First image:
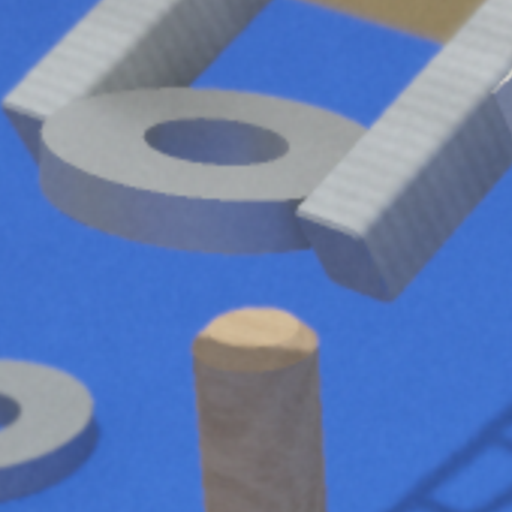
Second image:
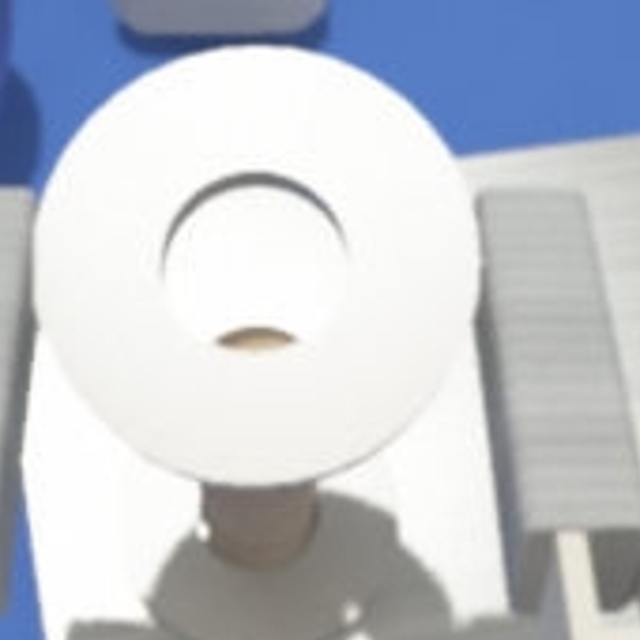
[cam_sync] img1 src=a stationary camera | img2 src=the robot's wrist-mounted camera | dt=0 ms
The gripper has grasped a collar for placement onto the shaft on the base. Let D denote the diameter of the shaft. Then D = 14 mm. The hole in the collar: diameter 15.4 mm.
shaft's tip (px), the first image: (253, 327)
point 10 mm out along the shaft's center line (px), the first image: (248, 245)
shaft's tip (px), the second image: (257, 386)
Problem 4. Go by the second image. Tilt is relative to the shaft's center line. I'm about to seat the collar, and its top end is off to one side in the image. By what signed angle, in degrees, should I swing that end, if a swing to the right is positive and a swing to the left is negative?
2°
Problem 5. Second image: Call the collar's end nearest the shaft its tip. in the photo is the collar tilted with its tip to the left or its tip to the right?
right
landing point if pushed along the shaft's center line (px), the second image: (257, 341)
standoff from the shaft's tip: 17.6 mm
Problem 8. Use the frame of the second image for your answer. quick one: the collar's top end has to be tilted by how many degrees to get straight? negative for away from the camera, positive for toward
-8°
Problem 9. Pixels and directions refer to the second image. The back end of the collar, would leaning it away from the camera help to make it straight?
Yes
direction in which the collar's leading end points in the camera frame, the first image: [-0.13, 0.91, 0.40]
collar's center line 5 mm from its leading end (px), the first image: (216, 149)
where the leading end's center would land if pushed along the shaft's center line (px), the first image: (224, 341)
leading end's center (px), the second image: (257, 276)
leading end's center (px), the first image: (213, 193)
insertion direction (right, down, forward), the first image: [-0.01, 0.88, 0.47]
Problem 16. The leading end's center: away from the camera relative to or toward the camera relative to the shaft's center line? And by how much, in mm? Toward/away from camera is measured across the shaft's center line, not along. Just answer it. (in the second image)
away, 4.5 mm
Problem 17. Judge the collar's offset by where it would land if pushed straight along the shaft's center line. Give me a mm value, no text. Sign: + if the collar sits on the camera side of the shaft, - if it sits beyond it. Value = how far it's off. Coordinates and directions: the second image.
-4.5
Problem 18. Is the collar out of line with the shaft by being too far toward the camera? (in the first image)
Yes
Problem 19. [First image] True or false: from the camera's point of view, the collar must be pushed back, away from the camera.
True
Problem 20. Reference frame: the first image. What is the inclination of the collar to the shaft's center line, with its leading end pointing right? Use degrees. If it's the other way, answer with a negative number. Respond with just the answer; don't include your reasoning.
-7
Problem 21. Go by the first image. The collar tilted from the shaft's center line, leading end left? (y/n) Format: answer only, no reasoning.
yes
